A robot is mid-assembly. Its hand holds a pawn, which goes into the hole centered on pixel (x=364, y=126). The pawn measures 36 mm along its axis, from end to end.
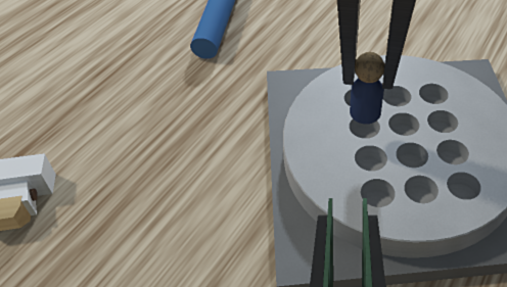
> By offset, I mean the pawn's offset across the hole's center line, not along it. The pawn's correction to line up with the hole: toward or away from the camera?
Away
